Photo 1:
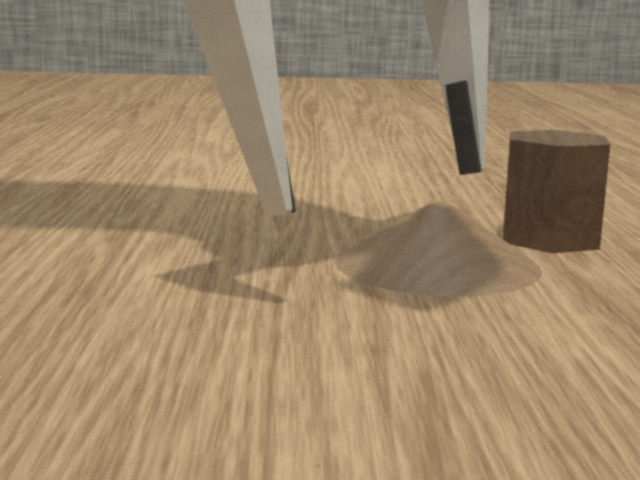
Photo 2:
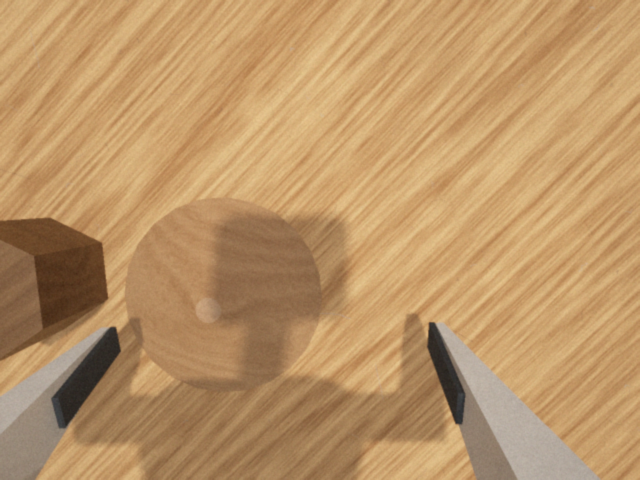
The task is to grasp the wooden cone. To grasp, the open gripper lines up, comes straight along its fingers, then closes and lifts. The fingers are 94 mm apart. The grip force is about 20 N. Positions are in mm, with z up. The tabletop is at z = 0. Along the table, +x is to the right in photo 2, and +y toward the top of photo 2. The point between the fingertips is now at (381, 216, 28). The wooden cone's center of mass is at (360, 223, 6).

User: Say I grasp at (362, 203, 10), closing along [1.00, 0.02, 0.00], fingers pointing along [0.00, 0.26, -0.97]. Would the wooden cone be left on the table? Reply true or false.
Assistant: true
